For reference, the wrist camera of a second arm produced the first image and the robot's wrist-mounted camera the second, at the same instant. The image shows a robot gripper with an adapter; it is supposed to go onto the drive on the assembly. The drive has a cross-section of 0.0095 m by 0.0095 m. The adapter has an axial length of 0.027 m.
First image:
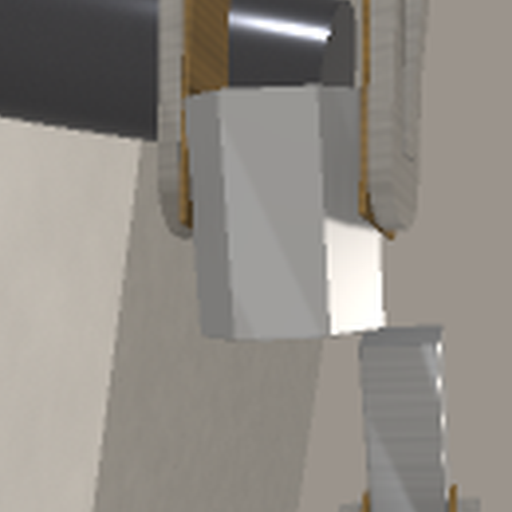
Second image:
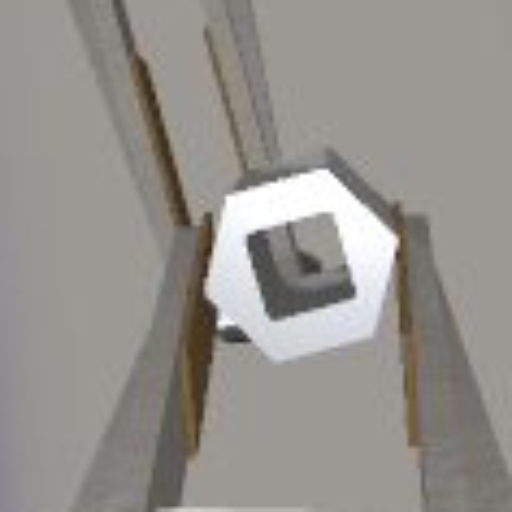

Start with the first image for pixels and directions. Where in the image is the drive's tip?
[401, 336]

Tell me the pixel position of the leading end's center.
[292, 333]

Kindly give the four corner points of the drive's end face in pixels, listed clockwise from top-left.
[366, 327], [443, 324], [438, 345], [357, 347]

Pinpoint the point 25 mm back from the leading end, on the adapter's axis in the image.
[278, 113]

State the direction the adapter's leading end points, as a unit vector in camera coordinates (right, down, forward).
[0.04, 0.97, 0.22]

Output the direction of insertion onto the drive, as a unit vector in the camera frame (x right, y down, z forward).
[0.05, 0.92, 0.39]

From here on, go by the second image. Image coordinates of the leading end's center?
[308, 233]

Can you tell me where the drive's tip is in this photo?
[218, 288]

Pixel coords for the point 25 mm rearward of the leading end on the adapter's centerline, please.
[301, 263]

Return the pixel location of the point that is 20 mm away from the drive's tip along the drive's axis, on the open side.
[195, 286]

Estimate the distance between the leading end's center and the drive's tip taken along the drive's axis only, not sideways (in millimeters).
2 mm

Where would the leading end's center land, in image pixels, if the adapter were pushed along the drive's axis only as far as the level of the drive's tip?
[309, 234]

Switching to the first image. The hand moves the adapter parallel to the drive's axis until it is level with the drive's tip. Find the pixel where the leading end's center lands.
[293, 348]

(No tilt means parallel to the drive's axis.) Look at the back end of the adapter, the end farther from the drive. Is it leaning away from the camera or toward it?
Away

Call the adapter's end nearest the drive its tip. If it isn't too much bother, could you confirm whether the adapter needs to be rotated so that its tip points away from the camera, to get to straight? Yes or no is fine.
Yes

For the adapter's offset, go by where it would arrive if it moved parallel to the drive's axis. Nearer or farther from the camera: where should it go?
farther

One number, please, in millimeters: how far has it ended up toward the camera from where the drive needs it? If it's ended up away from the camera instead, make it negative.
+2 mm

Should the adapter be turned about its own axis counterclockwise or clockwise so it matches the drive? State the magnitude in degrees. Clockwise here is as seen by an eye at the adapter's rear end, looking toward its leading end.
Clockwise, 3 deg
